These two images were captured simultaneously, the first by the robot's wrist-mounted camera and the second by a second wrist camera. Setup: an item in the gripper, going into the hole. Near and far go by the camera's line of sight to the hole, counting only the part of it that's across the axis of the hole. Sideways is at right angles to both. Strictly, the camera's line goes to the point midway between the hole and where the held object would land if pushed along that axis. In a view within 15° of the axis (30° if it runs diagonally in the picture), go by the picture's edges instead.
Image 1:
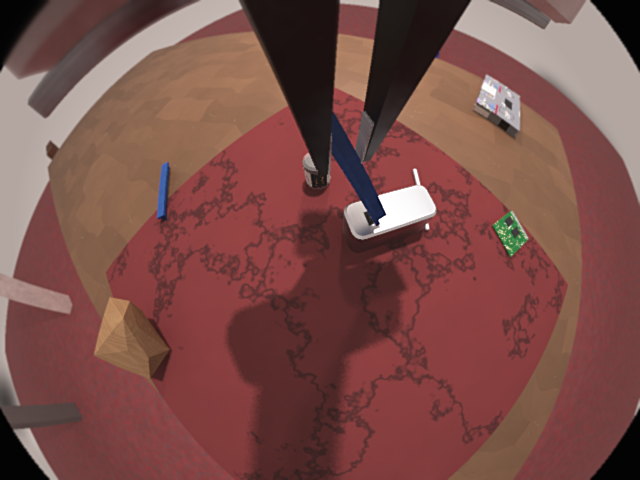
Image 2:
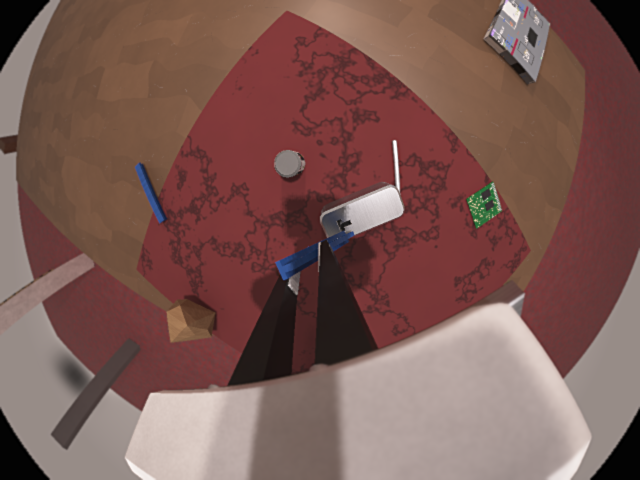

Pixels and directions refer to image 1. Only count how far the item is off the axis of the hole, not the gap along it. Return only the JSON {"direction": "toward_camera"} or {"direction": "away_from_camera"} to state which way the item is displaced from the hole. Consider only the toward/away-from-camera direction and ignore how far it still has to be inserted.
{"direction": "toward_camera"}
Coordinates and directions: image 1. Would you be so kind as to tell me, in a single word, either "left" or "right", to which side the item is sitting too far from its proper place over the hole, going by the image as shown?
right
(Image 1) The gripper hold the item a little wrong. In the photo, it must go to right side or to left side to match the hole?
Left side
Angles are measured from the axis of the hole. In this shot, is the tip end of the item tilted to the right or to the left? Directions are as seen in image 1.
It's tilted to the right.
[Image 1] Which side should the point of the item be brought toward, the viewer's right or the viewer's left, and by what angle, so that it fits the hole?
The viewer's left, 26°
